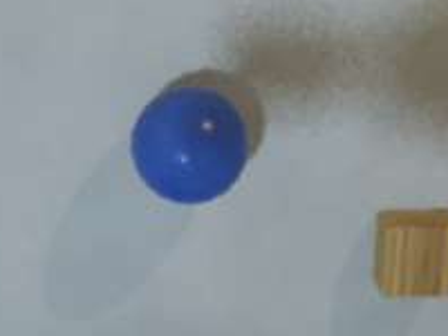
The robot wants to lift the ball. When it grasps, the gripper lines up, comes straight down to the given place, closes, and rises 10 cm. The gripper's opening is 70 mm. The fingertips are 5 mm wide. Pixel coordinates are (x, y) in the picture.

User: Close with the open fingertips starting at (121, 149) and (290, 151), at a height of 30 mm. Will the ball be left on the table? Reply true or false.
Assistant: false
